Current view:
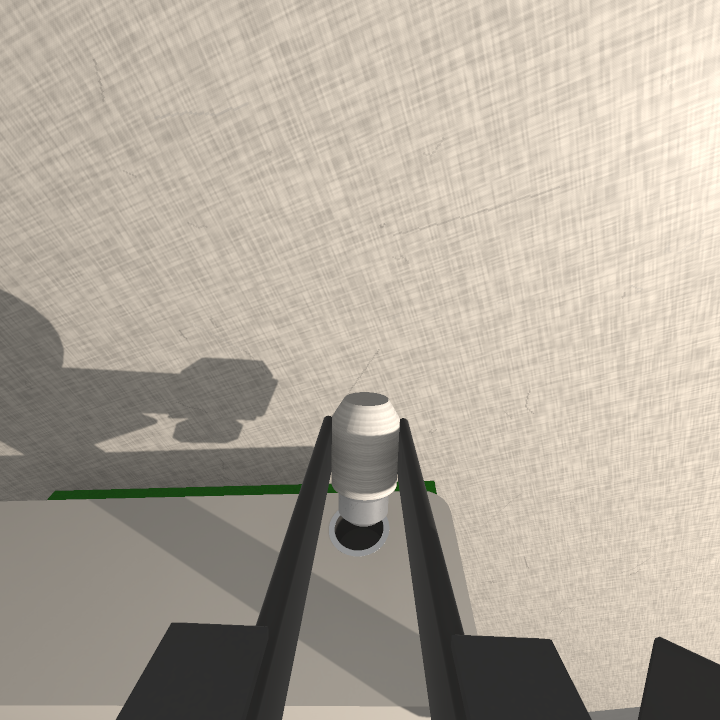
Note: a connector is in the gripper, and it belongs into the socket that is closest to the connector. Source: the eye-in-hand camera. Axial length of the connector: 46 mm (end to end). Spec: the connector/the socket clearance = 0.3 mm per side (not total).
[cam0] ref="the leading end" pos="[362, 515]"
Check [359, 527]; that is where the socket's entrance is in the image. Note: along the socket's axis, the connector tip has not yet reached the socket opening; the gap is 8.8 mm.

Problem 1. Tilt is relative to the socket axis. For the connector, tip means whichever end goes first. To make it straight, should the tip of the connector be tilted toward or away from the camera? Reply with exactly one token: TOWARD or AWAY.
AWAY

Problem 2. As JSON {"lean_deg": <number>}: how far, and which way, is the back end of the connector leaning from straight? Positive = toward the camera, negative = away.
{"lean_deg": -18}

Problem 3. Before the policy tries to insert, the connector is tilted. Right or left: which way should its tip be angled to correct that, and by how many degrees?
Right, 6 degrees

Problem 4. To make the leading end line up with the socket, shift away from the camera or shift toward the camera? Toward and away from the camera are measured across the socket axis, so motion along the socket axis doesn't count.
away
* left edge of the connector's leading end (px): [345, 515]
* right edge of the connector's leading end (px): [380, 515]
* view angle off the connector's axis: 55°
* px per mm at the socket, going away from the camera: 2.3
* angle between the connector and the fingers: 90°
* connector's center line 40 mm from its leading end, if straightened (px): [355, 435]
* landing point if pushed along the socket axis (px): [364, 530]
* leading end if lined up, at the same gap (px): [357, 512]
